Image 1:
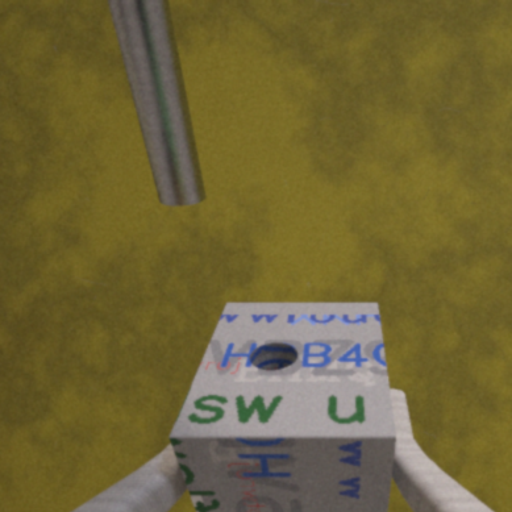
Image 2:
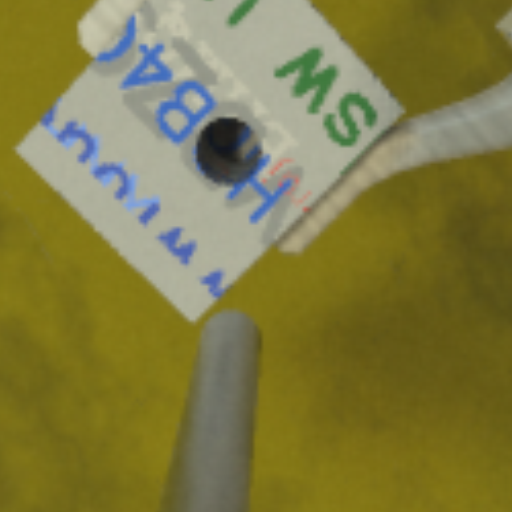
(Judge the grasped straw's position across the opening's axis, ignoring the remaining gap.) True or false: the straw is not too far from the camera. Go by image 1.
False
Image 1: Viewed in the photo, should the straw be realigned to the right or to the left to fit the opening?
Right
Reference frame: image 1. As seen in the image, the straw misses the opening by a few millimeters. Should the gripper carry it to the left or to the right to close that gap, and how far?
To the right, 12.8 mm
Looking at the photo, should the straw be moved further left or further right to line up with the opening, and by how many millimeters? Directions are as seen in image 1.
Further right, 12.8 mm
